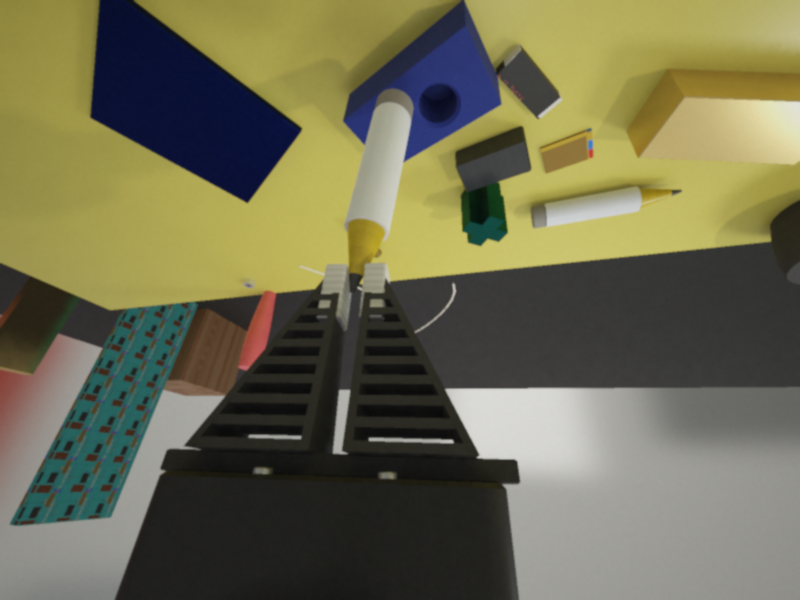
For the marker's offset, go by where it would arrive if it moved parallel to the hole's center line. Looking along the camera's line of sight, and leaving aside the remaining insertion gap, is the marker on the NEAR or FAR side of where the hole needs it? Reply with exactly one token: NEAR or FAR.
NEAR
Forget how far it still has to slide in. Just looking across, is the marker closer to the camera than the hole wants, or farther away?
closer
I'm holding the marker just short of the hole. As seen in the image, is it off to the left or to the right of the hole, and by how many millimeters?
To the left, 22.7 mm
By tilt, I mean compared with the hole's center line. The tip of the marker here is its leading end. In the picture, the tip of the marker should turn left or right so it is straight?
left
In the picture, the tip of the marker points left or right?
right
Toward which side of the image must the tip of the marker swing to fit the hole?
Left
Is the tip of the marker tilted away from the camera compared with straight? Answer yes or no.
no
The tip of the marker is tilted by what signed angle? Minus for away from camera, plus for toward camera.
+6°
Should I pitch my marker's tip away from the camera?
Yes.
